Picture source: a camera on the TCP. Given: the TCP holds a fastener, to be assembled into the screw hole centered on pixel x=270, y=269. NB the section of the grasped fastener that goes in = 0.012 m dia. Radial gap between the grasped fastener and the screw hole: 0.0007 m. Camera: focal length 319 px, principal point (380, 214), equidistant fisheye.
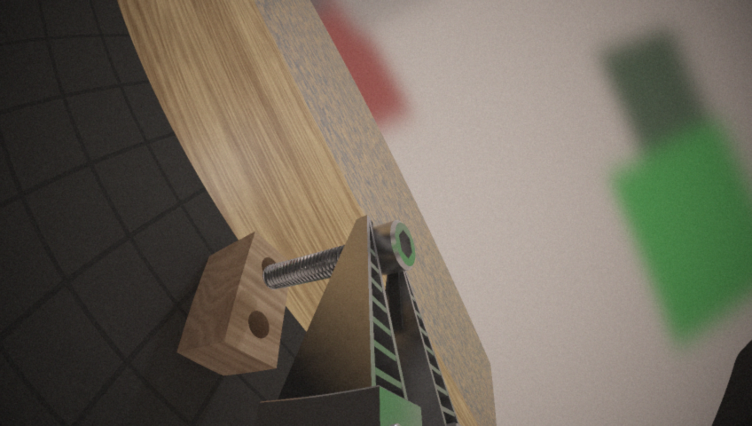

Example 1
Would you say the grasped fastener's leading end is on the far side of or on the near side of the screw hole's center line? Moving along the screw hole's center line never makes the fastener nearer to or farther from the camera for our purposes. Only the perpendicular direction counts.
Near side
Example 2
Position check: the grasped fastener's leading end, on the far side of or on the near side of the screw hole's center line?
Near side
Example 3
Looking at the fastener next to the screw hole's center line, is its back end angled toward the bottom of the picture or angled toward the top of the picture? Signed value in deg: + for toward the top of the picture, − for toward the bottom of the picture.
-6
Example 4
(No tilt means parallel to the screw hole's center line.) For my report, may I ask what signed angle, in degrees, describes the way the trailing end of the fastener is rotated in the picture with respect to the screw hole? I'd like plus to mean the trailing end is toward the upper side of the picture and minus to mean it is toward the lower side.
-6°
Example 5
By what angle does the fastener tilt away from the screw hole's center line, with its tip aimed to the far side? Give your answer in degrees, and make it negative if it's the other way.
7
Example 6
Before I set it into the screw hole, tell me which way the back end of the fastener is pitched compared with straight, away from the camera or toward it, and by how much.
Toward the camera by 7°
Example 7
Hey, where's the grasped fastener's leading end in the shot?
(271, 277)
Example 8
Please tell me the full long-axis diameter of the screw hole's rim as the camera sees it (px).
26
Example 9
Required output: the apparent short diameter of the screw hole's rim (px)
16
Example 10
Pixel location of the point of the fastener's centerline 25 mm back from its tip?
(310, 268)
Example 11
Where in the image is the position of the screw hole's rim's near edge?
(263, 272)
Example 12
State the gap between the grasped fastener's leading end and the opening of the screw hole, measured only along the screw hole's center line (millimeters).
9.8
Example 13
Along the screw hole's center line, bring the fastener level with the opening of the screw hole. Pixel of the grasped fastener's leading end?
(257, 283)
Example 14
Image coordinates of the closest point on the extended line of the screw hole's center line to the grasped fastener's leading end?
(284, 263)
